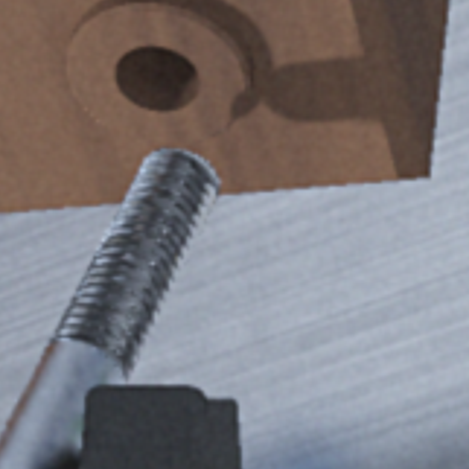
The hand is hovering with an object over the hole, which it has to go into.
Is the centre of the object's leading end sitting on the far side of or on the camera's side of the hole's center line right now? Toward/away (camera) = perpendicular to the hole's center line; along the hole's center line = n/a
far side
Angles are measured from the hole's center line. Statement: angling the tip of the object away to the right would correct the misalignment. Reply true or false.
false
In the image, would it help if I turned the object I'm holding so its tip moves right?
No
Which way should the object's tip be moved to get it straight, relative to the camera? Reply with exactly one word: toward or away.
away
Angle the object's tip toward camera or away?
away
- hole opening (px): [157, 79]
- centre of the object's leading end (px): [182, 176]
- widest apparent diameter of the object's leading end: 81 px
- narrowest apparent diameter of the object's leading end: 55 px
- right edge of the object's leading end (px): [220, 190]
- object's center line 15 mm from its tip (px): [106, 326]
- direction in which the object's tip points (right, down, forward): [0.29, -0.57, 0.77]
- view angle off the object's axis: 48 deg
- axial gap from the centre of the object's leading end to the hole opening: 6 mm
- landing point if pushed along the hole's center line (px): [196, 117]
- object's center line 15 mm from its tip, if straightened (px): [146, 332]
